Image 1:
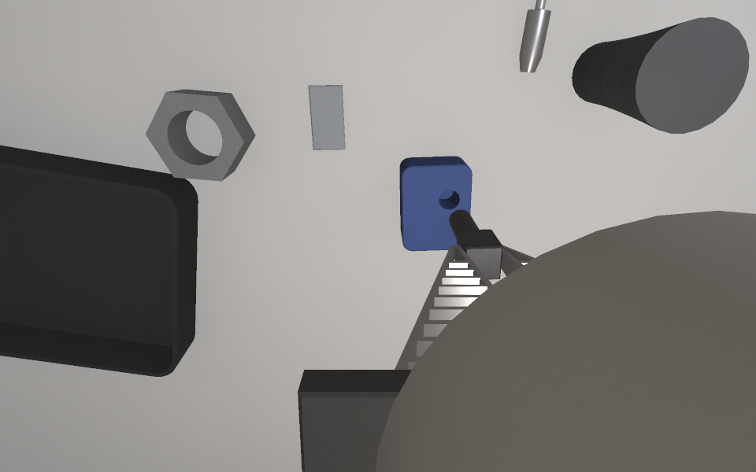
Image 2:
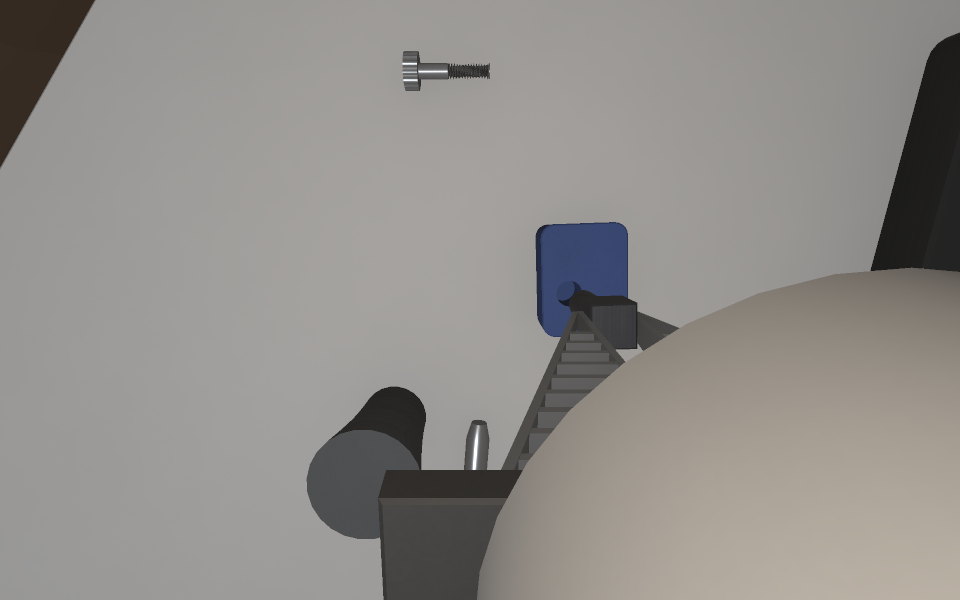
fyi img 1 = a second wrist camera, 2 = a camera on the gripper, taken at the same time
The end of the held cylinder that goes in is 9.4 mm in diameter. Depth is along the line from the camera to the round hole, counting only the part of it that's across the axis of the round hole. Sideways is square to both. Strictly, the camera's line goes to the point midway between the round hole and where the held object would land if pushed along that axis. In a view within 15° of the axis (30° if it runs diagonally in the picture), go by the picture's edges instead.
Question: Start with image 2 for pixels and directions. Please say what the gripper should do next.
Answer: It's lined up and straight, so guide it straight in.
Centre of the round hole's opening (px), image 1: (449, 199)
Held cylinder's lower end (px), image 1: (460, 220)
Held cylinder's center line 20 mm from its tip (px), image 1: (469, 238)
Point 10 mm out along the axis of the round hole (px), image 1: (452, 206)
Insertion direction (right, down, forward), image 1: [0.00, -0.37, 0.93]
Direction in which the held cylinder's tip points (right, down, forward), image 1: [0.00, -0.37, 0.93]
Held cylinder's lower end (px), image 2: (583, 304)
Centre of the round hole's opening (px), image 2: (569, 293)
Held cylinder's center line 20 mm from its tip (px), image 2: (596, 313)
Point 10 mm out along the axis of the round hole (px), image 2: (573, 297)
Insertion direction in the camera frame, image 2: [0.00, -0.12, 0.99]
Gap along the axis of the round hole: 27.9 mm
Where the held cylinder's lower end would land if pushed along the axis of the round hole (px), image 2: (569, 293)
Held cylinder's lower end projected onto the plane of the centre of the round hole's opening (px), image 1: (449, 199)
